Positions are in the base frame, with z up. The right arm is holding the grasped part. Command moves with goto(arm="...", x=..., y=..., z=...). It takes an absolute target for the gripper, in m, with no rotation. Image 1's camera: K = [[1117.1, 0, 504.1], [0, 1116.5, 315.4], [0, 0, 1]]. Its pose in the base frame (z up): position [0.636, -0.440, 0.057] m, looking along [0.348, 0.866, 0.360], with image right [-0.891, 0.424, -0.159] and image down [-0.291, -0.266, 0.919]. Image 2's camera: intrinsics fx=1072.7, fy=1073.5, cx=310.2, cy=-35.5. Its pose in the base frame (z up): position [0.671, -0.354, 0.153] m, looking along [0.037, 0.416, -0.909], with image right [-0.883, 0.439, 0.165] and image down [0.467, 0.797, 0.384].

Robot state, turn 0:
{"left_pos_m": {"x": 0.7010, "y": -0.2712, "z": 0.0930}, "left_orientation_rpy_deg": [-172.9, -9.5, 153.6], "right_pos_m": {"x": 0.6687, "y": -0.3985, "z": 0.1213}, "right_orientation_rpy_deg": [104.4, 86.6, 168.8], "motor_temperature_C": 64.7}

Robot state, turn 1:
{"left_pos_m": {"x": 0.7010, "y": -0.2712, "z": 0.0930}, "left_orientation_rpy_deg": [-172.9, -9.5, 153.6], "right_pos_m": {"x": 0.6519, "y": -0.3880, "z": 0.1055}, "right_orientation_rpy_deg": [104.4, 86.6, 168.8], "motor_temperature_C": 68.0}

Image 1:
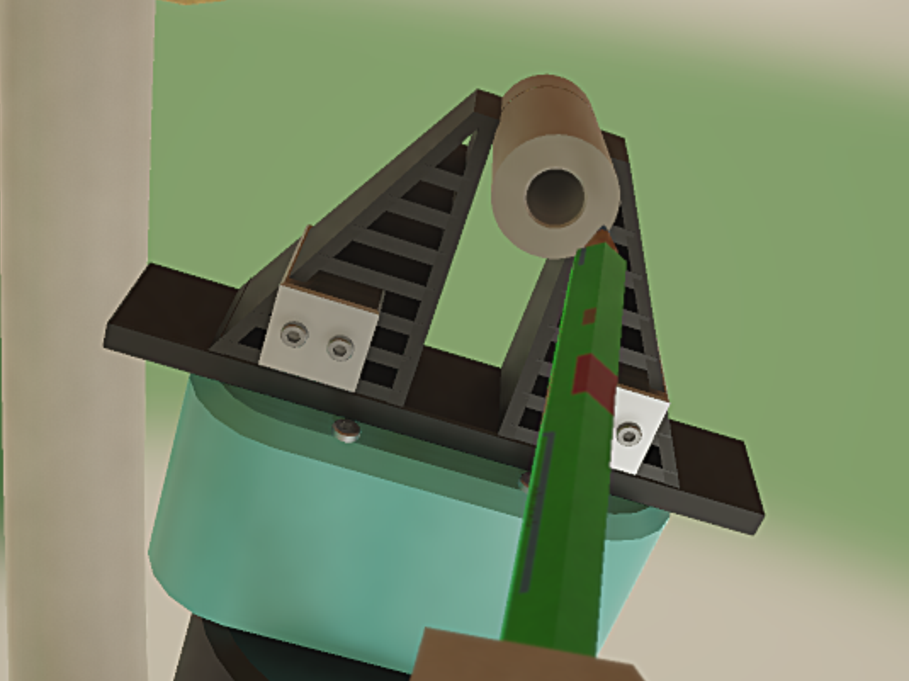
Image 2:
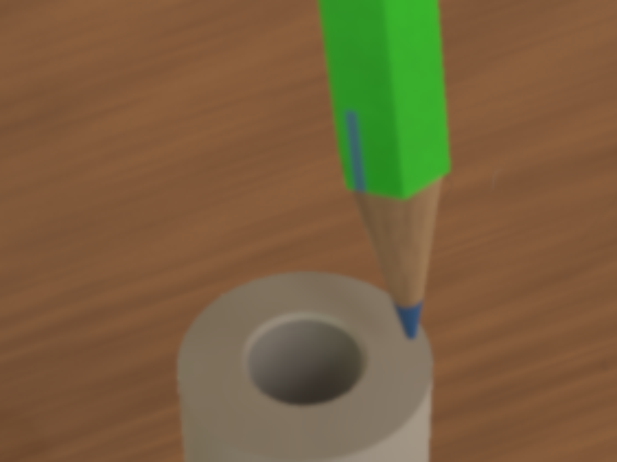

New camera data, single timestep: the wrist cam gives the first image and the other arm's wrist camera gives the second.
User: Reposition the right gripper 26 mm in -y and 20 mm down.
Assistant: goto(arm="right", x=0.6519, y=-0.4140, z=0.0855)
